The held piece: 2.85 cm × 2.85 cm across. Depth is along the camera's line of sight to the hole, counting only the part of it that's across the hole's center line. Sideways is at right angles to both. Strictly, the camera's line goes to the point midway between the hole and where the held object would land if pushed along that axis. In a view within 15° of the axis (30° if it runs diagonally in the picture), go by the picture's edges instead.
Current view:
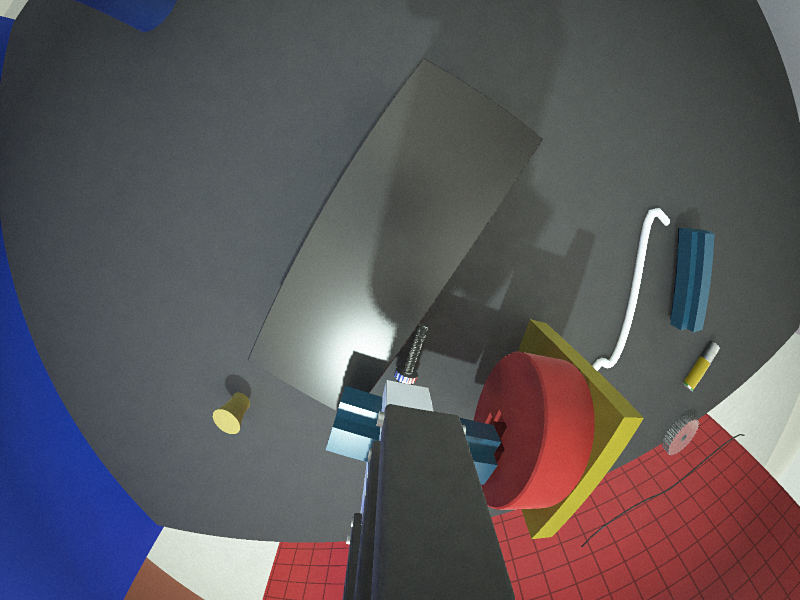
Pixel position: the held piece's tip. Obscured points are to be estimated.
(483, 455)

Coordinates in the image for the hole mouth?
(491, 439)

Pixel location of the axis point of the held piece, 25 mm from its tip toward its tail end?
(436, 445)

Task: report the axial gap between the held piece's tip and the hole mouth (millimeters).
4

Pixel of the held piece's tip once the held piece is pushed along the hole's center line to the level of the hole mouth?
(490, 455)

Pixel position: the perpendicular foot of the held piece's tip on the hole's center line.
(485, 439)

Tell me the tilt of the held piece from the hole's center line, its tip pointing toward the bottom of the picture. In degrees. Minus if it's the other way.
5

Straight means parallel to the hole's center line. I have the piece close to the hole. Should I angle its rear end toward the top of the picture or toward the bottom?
Bottom

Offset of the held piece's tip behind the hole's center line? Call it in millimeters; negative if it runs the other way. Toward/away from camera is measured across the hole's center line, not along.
-1

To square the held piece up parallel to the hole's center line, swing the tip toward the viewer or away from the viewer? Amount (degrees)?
4° toward
